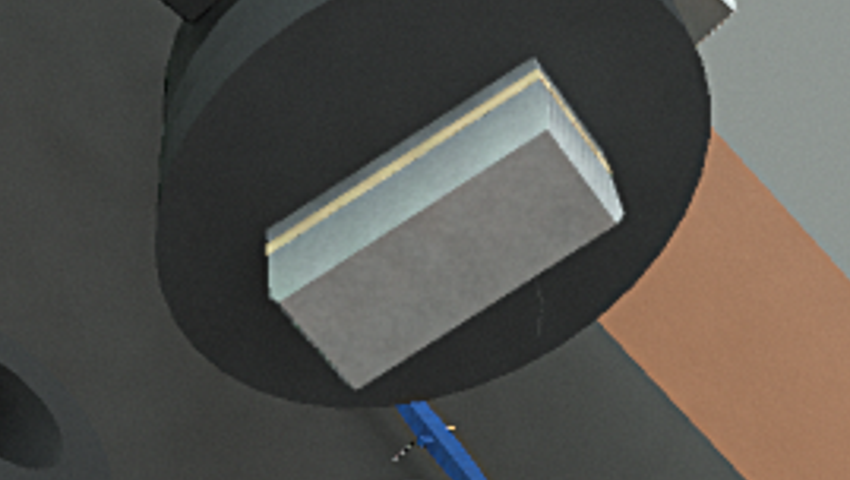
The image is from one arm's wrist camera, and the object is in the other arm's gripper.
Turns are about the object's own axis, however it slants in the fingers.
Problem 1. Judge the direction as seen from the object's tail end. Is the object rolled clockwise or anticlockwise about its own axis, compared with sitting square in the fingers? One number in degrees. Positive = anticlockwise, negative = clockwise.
11
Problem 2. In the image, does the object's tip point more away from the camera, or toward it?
toward
